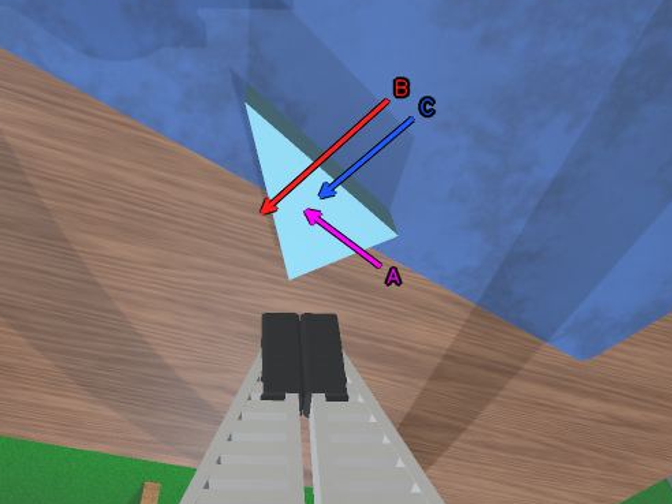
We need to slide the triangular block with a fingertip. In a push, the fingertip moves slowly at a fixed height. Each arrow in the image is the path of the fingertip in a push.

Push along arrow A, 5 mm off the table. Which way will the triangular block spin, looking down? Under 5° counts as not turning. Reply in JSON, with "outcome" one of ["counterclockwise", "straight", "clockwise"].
{"outcome": "clockwise"}
